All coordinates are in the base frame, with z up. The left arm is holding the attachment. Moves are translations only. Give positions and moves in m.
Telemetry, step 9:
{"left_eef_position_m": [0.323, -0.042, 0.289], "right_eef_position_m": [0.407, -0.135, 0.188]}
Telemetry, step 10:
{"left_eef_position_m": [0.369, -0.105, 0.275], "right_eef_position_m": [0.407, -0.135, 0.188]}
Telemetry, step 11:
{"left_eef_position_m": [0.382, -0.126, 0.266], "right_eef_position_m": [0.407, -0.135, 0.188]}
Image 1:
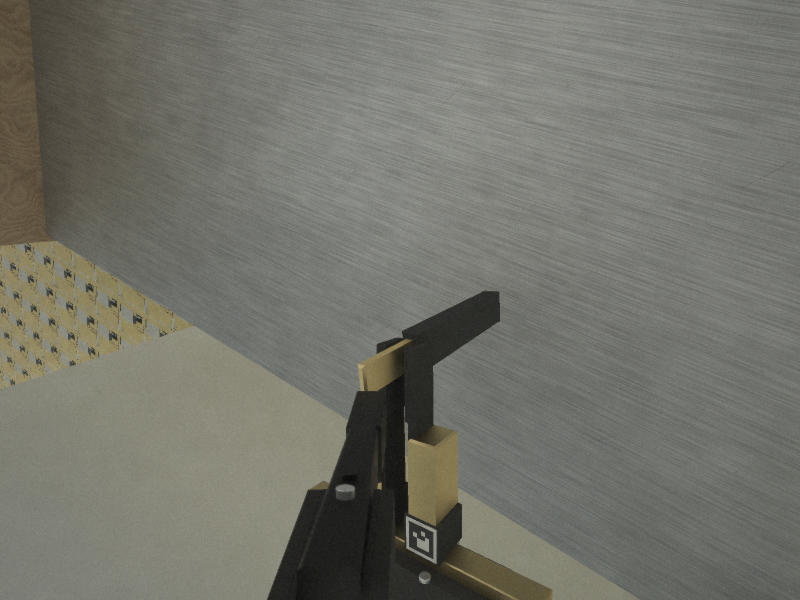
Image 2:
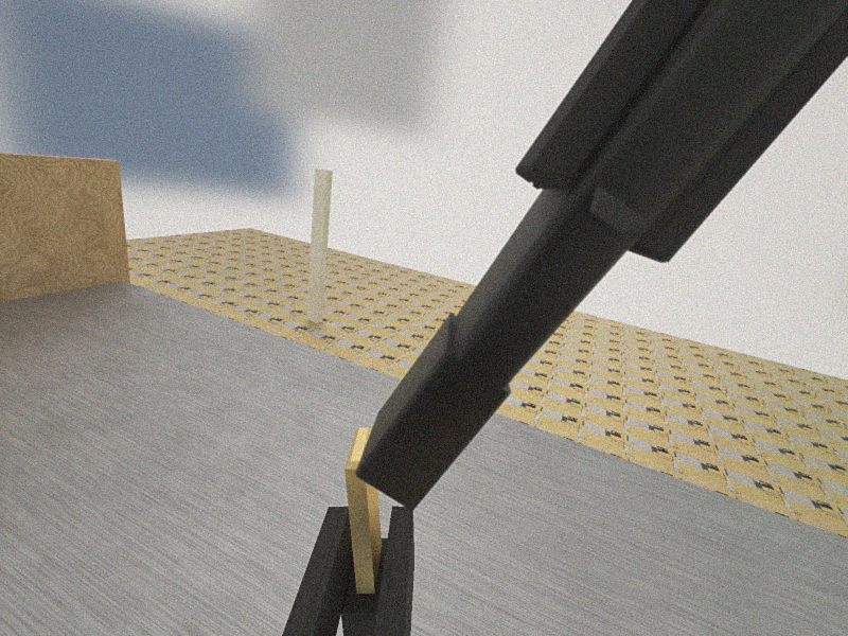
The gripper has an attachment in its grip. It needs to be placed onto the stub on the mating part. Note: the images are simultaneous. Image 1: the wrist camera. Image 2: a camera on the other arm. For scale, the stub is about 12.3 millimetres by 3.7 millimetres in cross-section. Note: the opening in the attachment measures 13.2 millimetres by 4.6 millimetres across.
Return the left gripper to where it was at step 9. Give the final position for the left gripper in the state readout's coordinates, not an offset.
[0.323, -0.042, 0.289]
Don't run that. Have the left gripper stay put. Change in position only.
[0.000, 0.000, 0.000]
